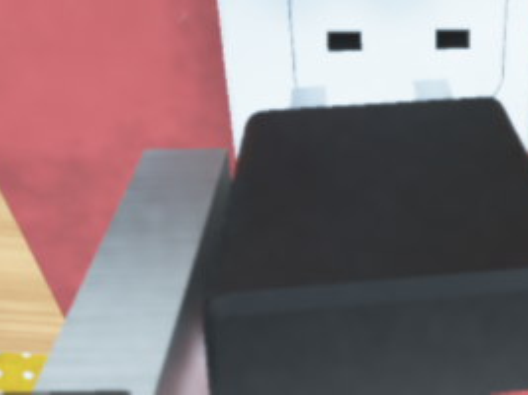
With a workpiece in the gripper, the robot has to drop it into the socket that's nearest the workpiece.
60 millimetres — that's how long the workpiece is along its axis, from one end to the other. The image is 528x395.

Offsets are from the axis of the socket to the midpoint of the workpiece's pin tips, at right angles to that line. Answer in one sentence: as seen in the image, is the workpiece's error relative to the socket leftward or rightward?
Its error is leftward.
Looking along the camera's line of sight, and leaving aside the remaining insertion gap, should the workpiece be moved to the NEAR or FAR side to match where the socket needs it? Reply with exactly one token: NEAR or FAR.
NEAR
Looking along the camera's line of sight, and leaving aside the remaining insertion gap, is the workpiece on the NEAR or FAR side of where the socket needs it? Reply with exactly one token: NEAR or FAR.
FAR
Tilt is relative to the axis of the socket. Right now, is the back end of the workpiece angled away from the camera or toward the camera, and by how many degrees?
Toward the camera, 9 degrees
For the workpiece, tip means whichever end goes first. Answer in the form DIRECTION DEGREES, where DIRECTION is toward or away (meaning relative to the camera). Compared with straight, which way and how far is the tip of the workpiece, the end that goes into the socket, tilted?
away 9
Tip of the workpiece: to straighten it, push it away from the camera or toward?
Toward
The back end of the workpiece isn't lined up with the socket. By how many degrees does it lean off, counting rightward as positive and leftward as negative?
+4°
